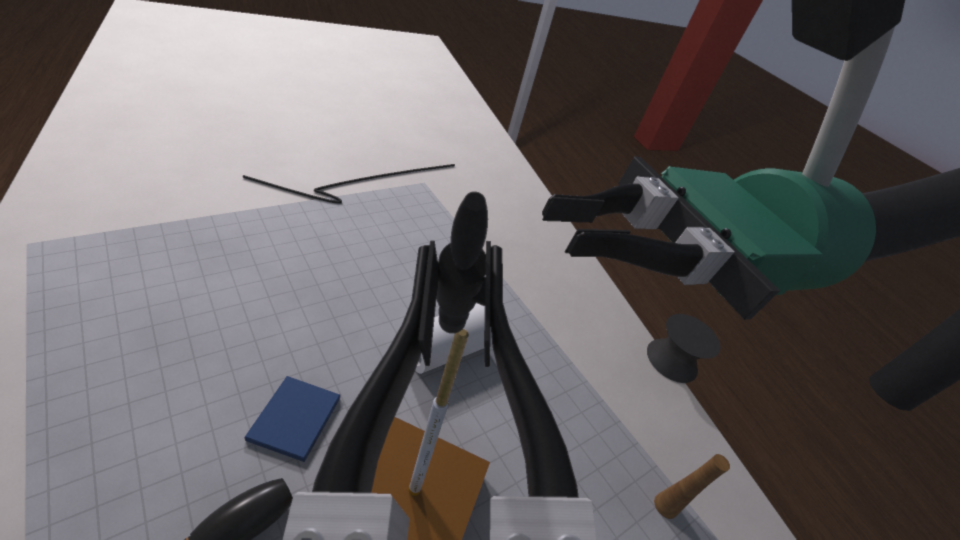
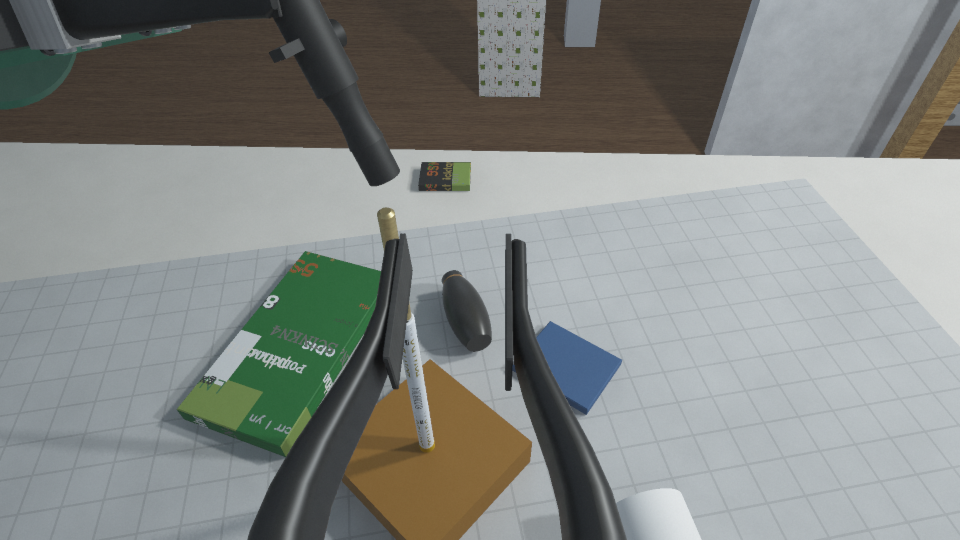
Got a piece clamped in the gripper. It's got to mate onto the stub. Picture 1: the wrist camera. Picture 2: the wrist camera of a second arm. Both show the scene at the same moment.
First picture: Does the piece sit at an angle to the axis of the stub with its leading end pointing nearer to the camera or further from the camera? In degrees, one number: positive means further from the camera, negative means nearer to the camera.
26
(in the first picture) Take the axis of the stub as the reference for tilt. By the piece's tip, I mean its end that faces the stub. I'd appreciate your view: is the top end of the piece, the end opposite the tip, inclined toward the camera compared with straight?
Yes
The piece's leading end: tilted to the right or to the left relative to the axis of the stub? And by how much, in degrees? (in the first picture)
1° right
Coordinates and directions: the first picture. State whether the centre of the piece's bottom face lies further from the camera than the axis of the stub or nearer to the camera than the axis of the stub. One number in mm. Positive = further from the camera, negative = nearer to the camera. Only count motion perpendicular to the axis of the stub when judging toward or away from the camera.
-2.7
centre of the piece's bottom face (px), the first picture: (452, 320)
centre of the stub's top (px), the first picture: (462, 332)
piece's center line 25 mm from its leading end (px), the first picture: (456, 300)
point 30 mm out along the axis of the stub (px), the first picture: (478, 279)
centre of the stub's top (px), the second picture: (385, 210)
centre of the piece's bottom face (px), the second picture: (385, 178)
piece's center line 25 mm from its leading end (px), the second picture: (345, 102)
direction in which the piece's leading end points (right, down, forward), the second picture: [0.38, 0.79, 0.47]
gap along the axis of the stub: 8.3 mm
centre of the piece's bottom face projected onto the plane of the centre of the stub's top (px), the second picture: (388, 199)
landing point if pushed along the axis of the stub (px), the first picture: (448, 333)
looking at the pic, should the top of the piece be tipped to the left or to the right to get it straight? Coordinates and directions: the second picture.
right
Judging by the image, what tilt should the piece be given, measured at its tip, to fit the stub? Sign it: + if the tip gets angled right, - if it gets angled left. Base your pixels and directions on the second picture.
-18°
